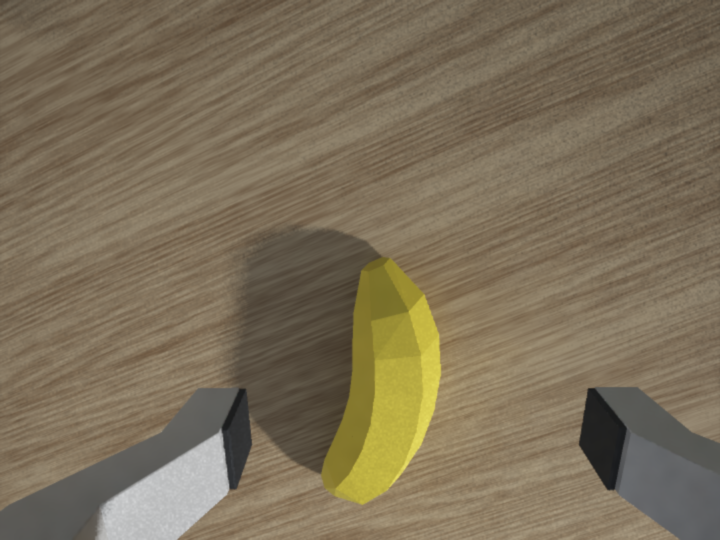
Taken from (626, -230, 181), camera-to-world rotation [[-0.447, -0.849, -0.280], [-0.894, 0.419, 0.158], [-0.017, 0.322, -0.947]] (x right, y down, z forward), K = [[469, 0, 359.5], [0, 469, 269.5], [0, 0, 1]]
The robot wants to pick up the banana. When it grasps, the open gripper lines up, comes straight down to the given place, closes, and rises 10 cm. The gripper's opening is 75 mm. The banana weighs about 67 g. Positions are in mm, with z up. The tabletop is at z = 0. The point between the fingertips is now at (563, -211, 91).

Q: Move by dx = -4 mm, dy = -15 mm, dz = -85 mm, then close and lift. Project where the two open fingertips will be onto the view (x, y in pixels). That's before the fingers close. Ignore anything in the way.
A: (339, 277) and (529, 276)

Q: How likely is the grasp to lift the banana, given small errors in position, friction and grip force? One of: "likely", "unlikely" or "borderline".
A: borderline

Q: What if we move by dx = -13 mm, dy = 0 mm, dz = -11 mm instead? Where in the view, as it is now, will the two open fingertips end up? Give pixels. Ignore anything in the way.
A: (286, 430) and (580, 430)

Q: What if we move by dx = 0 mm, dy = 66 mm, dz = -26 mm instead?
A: (82, 445) and (331, 445)

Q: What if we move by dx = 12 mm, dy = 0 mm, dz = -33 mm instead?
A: (254, 315) and (517, 313)

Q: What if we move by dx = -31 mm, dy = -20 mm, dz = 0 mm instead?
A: (387, 484) and (705, 484)
